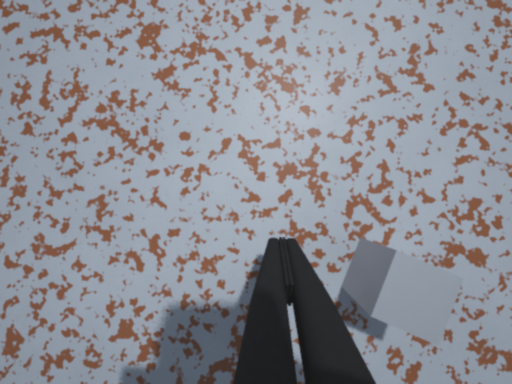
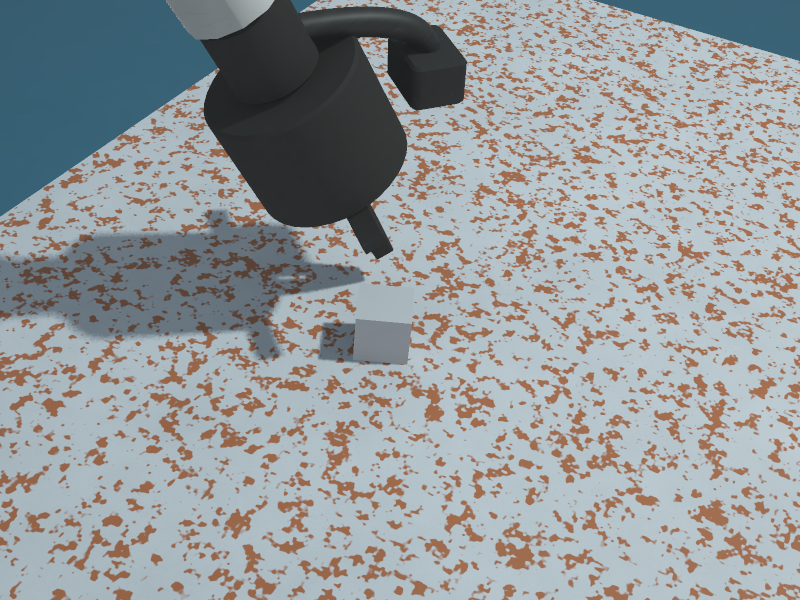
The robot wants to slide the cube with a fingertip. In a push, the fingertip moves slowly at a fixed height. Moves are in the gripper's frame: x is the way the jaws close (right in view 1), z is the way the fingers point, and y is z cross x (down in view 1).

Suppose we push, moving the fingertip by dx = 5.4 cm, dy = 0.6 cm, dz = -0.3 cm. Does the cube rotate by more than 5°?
Yes
